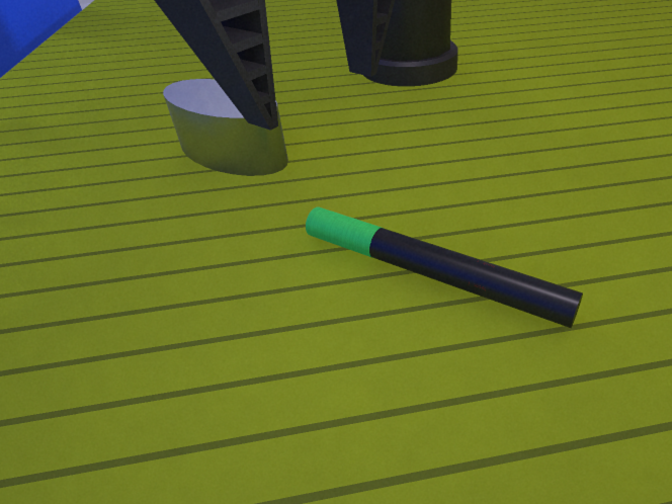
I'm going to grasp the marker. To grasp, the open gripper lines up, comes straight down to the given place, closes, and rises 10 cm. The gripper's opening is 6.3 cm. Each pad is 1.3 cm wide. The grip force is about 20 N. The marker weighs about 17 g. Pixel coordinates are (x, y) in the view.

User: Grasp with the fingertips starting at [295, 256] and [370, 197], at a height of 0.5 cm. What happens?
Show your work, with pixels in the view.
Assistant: Way in: clear.
The fingers overlap it by 1.1 cm from their tips.
Width at the pads: 1.5 cm
Once gripped, the pads press on it head-on.
Weight: about 17 g
Center of mass: [430, 260], 6.1 cm horizontally from the middle of where it's gripped
The pads can hold that.
Answer: It's held firmly, and lifts cleanly.
